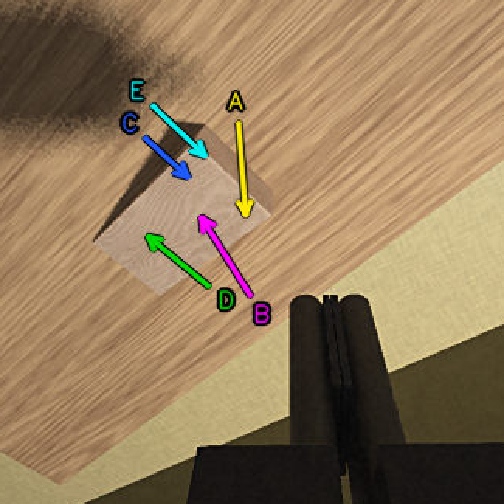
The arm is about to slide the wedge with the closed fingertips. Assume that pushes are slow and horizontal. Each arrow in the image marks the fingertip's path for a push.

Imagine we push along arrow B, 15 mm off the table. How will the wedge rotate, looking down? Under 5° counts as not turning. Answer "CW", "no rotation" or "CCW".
no rotation
